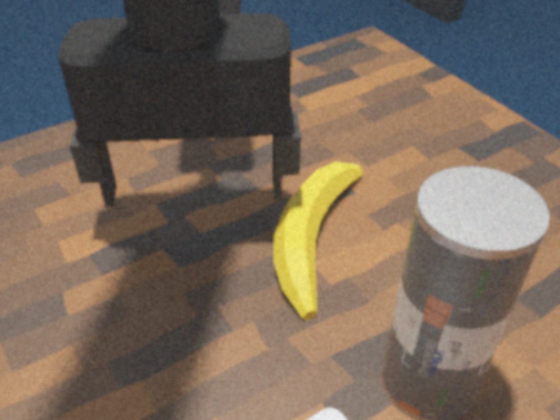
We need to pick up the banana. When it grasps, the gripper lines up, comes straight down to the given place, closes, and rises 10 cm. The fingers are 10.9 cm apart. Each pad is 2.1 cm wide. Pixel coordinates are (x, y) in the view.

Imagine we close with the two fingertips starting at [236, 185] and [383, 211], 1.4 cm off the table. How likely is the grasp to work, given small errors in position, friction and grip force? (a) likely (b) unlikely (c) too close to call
c
